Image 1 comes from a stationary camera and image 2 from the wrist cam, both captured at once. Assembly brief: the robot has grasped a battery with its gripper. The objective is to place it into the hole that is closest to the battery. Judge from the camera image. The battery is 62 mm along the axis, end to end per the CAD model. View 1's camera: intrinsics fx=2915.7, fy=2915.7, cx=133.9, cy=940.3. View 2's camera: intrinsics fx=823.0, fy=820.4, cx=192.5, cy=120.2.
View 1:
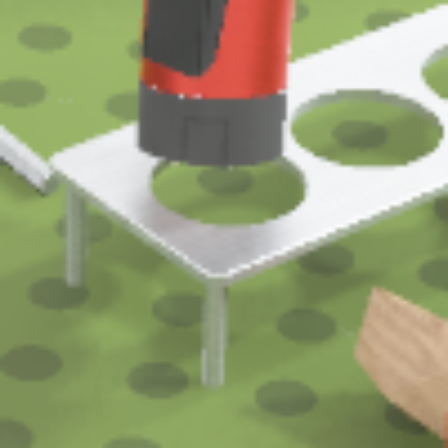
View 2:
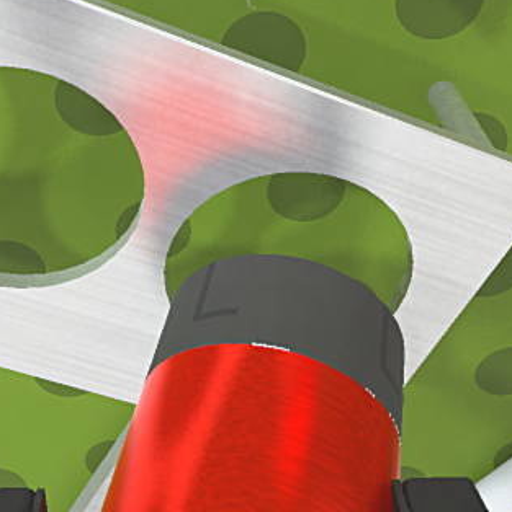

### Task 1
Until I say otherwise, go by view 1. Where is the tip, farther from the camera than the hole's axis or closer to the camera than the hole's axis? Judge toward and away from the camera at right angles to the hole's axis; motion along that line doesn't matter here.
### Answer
Farther

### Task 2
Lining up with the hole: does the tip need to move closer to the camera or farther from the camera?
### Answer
Closer

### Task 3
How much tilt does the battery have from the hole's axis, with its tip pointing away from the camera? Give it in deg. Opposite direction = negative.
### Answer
-16

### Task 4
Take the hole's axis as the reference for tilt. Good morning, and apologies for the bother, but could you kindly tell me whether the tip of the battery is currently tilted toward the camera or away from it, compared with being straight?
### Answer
Toward

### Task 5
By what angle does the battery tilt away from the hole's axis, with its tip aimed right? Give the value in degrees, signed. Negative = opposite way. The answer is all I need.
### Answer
0

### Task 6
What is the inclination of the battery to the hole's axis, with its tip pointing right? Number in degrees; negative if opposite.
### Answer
0
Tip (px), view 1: (210, 148)
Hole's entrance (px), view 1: (228, 183)
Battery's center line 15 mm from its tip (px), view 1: (213, 81)
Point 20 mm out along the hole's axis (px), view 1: (232, 102)
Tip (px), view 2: (284, 336)
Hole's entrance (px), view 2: (288, 275)
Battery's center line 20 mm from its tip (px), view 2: (259, 465)
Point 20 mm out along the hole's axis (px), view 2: (306, 382)
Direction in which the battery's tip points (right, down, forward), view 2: [0.24, -0.58, 0.78]
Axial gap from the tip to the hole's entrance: 6.5 mm
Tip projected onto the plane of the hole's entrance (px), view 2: (279, 304)
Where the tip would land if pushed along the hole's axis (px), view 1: (208, 174)

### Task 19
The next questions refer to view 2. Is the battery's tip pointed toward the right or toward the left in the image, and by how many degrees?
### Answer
Toward the right, 15°

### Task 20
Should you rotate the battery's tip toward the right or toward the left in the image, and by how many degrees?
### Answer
Toward the left, 15°
